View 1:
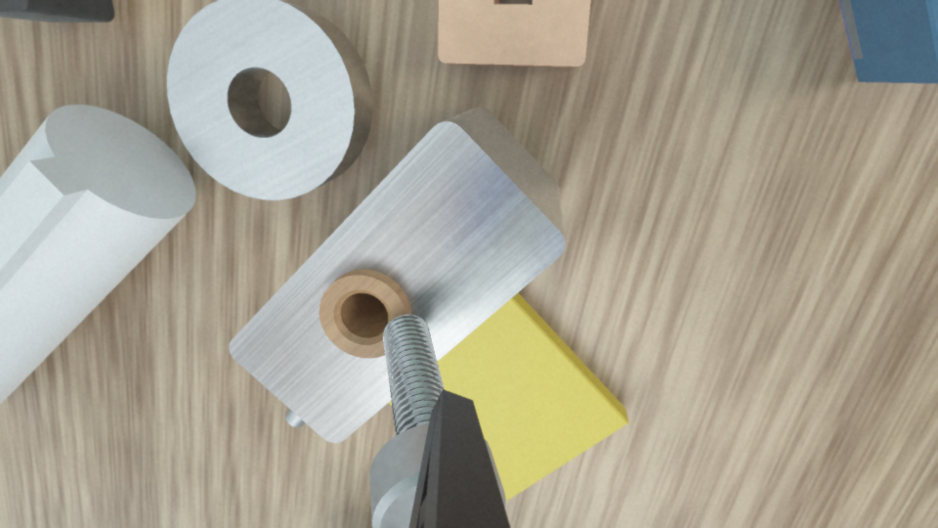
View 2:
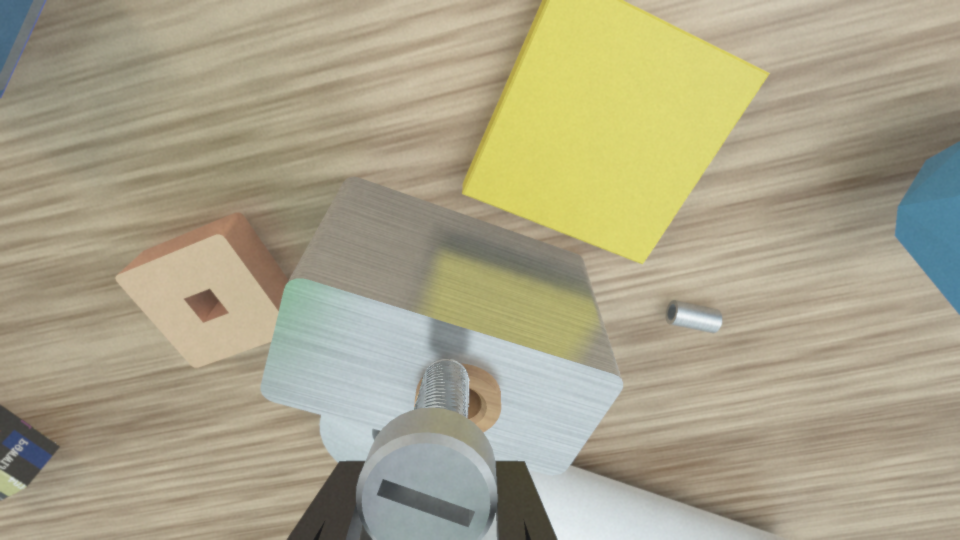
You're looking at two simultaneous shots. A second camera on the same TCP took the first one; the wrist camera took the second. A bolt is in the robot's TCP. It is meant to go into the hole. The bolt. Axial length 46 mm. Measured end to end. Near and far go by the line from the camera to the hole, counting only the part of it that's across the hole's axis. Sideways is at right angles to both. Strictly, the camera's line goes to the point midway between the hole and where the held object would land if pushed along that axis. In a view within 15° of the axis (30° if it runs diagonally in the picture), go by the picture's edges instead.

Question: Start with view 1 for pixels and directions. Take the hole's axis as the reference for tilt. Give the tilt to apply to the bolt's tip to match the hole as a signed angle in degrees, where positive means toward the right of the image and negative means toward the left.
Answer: +21°
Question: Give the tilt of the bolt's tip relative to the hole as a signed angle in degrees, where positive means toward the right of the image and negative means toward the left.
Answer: -21°
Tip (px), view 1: (406,332)
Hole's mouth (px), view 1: (362,317)
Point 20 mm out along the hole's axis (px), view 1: (327,363)
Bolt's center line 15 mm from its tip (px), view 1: (414,378)
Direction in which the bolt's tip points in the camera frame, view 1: [-0.21, -0.46, 0.86]
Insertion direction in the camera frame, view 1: [0.13, -0.32, 0.94]
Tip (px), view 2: (446,379)
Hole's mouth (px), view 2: (457,407)
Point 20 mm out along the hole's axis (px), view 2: (454,482)
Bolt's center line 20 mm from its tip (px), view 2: (439,419)
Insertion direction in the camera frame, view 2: [0.00, -0.51, 0.86]
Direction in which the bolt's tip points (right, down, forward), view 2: [0.00, -0.16, 0.99]
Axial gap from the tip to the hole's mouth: 0.0018 m
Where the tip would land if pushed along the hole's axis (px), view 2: (446,373)
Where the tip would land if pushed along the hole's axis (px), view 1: (408,329)
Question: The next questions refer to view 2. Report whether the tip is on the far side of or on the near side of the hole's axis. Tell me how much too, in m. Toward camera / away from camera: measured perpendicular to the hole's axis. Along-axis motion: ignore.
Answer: 0.0098 m to the near side
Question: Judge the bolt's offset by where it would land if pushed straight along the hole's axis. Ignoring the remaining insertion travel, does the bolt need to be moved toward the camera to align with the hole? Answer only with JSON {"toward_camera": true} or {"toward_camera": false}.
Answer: {"toward_camera": false}
